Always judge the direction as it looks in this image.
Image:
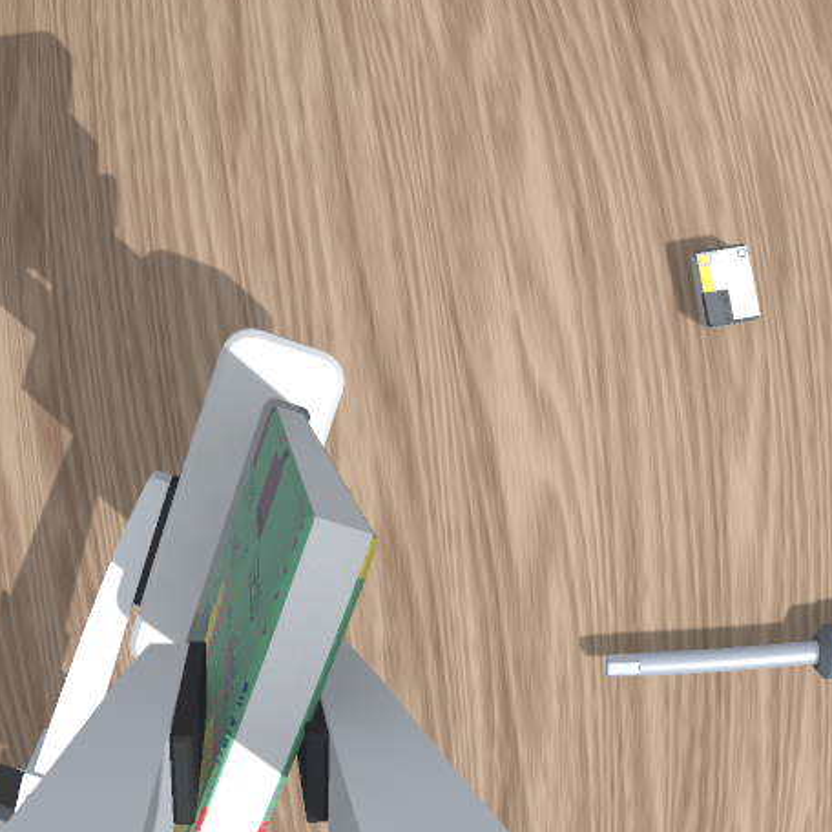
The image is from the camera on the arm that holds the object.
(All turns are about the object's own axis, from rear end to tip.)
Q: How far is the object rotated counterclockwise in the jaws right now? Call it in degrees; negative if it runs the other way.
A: -19

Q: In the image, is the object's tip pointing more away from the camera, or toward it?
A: away
